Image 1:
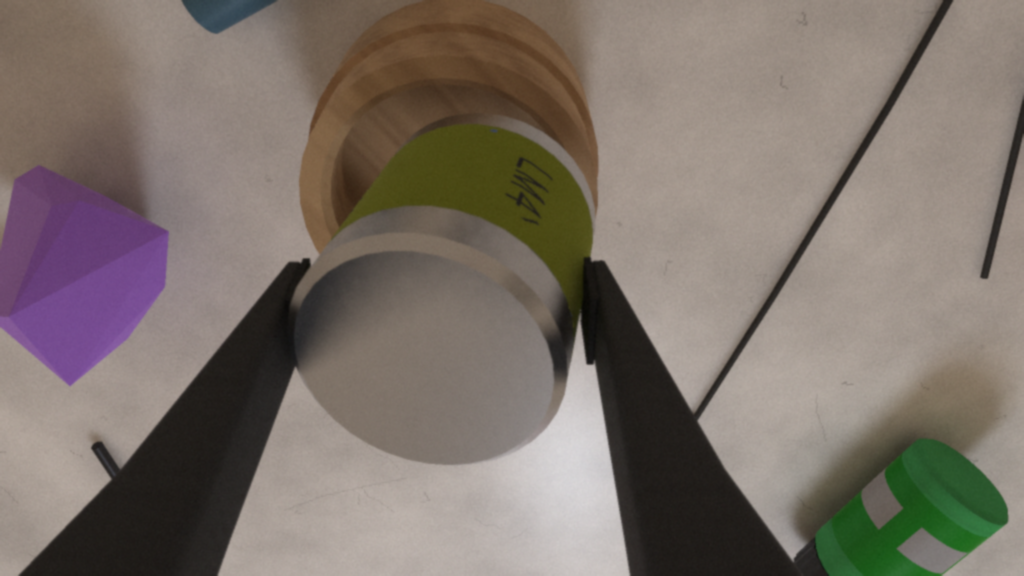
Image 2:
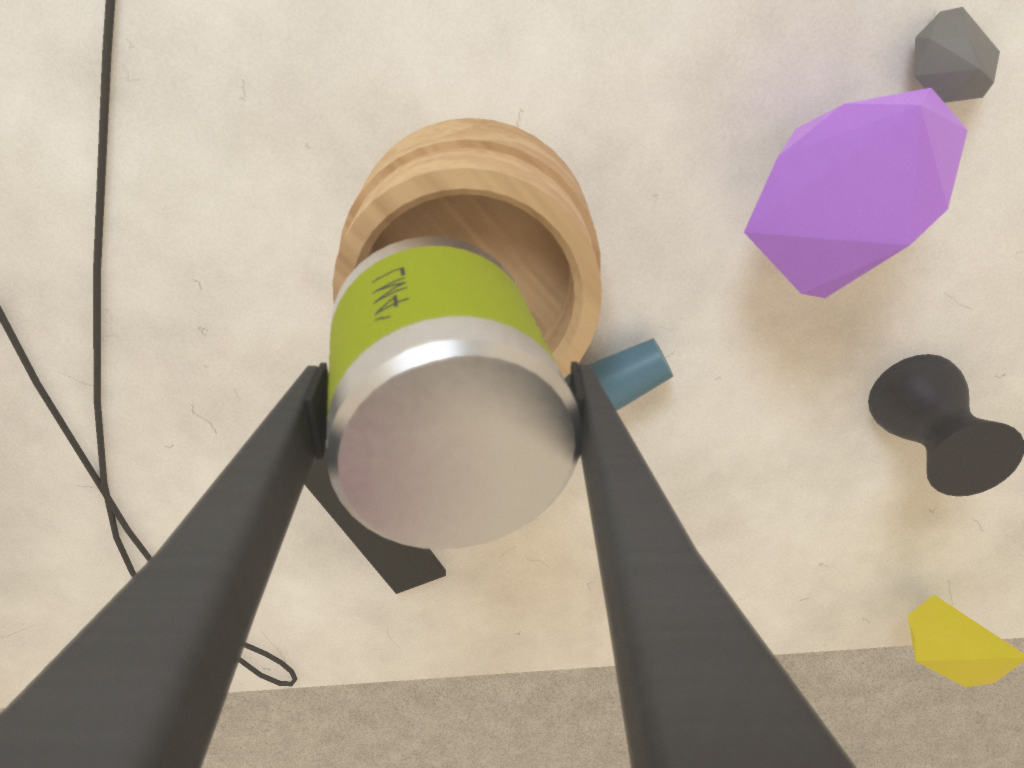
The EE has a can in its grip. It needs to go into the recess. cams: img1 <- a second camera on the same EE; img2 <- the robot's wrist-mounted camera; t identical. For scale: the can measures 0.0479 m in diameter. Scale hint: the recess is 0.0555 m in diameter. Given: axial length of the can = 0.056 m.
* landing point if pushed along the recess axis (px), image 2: (432, 310)
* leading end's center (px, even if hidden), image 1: (488, 213)
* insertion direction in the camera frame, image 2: [-0.01, -0.53, 0.85]

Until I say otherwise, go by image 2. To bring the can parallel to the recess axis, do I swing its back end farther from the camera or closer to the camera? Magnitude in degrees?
farther, 2 degrees

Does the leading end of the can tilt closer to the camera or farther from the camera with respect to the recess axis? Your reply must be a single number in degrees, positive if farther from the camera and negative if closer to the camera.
2
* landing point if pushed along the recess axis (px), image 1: (488, 195)
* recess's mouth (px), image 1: (449, 204)

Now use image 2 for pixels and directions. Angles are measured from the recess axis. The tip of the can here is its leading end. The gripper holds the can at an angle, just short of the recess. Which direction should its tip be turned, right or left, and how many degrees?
Right, 10 degrees

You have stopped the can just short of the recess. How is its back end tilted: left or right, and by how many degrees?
Right, 10°
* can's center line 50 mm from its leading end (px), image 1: (430, 346)
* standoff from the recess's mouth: 9.0 mm
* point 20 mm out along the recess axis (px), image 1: (444, 246)
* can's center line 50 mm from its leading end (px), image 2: (455, 442)
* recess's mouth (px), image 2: (467, 303)
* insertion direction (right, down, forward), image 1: [-0.01, -0.53, 0.85]
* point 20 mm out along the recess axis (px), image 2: (464, 339)

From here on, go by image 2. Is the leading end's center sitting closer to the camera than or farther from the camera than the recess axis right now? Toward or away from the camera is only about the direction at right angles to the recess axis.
farther

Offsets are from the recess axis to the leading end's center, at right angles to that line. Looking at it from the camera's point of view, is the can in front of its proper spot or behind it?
behind
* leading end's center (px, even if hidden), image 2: (429, 326)
